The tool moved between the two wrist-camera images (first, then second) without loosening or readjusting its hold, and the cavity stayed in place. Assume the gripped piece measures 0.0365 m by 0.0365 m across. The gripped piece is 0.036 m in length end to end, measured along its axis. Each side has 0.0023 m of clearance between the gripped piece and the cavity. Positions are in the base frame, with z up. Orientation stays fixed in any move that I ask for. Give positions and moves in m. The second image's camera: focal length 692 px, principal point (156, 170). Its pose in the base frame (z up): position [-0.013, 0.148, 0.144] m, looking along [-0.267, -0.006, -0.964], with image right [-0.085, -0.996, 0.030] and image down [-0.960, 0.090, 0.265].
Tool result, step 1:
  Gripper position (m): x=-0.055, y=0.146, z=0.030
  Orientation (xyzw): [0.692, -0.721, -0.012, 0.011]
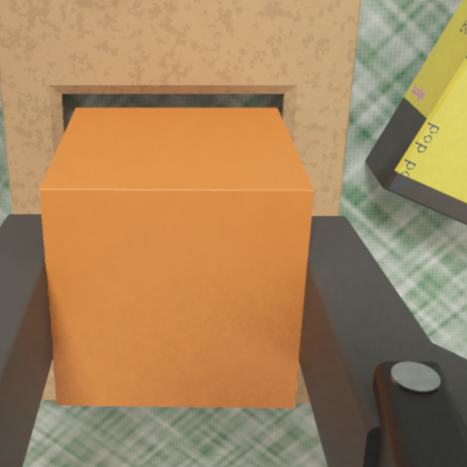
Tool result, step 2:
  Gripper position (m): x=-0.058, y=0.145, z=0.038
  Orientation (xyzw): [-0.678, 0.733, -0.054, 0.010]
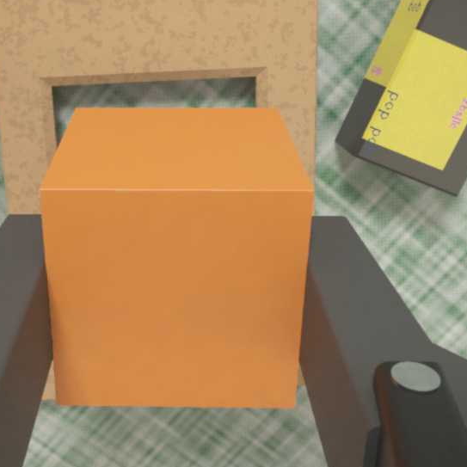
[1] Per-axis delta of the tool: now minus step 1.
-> x=-0.003, y=-0.001, z=0.008
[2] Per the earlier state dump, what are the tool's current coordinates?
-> x=-0.058, y=0.145, z=0.038
